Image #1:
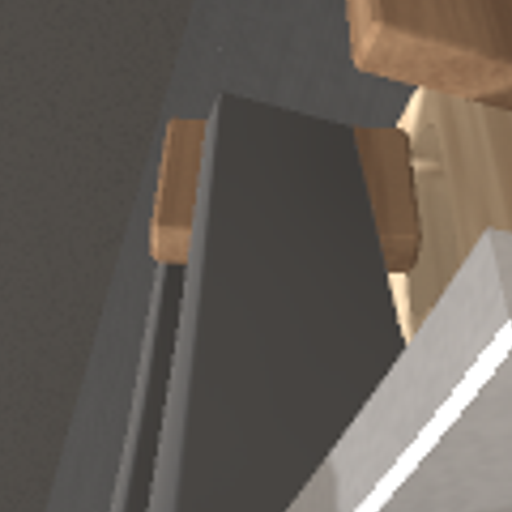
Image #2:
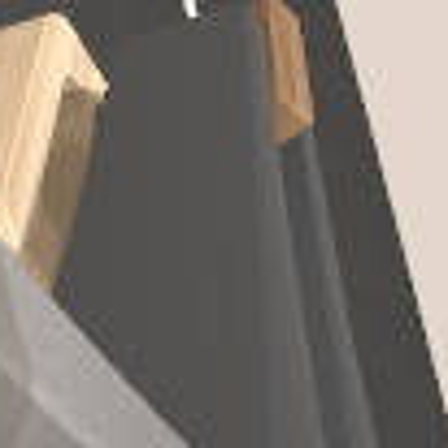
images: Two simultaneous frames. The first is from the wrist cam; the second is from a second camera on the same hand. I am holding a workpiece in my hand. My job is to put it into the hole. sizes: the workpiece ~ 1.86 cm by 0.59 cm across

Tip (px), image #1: [412, 197]
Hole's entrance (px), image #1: [424, 216]
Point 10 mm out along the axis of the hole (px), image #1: [342, 197]
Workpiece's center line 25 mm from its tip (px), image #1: [187, 188]
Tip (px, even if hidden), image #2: [103, 171]
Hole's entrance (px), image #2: [75, 164]
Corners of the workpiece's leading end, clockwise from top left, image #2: [94, 112], [119, 132], [113, 234], [85, 214]
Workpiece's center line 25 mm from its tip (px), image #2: [271, 67]
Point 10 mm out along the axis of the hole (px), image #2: [153, 143]
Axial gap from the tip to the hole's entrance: 2 mm
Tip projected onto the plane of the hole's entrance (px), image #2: [84, 176]
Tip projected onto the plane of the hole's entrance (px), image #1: [432, 202]
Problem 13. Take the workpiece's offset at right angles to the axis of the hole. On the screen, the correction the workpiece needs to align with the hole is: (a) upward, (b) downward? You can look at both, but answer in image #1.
(b) downward
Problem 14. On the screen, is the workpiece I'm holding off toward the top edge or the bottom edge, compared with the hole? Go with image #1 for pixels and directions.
top
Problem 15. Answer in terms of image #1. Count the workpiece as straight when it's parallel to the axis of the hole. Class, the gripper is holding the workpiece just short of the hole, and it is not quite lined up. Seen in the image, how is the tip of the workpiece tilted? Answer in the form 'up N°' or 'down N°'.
up 12°
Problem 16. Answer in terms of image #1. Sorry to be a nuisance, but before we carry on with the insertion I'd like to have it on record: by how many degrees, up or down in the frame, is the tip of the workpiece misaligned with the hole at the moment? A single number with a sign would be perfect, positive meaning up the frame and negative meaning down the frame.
+12°
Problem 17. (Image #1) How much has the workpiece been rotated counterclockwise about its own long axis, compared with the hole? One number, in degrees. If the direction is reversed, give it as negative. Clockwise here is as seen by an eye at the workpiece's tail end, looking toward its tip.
3
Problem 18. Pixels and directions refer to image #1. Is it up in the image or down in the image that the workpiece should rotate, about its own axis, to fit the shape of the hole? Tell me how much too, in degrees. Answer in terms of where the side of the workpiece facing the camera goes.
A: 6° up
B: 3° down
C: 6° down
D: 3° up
B
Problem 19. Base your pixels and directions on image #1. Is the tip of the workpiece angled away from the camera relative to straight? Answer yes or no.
no
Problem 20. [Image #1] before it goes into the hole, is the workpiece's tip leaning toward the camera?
yes
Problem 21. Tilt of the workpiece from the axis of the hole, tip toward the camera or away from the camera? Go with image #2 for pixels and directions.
Away
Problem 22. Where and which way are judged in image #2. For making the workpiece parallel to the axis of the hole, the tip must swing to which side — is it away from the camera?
No
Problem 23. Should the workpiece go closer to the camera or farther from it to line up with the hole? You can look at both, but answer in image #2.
Closer
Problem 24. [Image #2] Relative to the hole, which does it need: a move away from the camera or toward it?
toward
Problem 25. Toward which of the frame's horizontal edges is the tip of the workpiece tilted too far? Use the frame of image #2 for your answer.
Toward the bottom edge
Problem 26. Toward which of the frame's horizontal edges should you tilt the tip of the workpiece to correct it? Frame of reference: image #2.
Toward the top edge
